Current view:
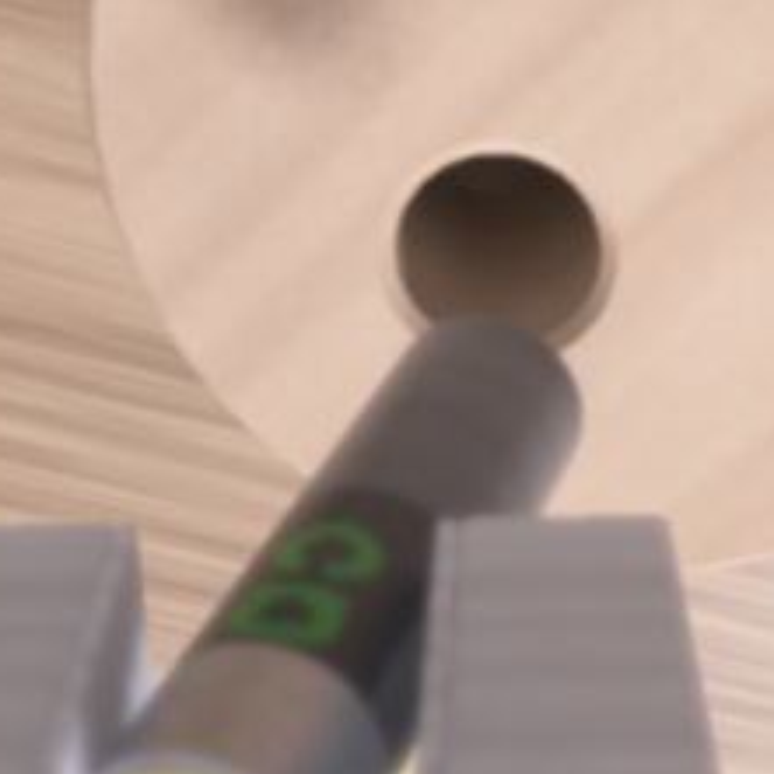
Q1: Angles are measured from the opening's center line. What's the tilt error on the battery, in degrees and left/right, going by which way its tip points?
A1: 13° right

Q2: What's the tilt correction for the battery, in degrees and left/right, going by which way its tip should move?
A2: 13° left
